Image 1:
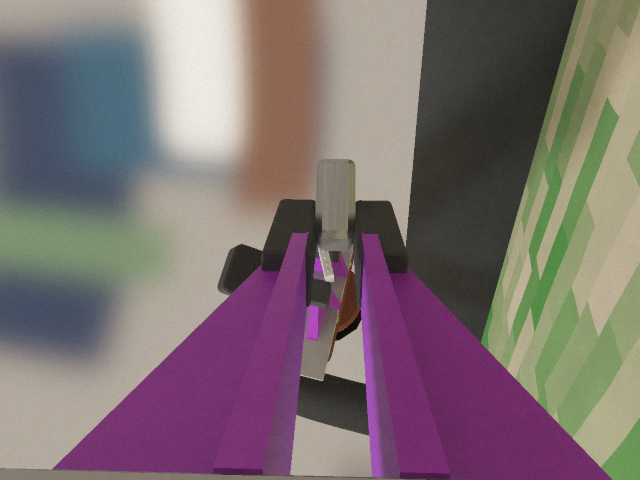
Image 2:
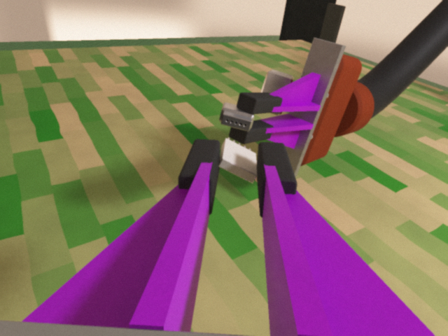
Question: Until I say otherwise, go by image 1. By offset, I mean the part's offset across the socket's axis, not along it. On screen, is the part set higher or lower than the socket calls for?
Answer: lower

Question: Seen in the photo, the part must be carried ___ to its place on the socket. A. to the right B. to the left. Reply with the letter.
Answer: A
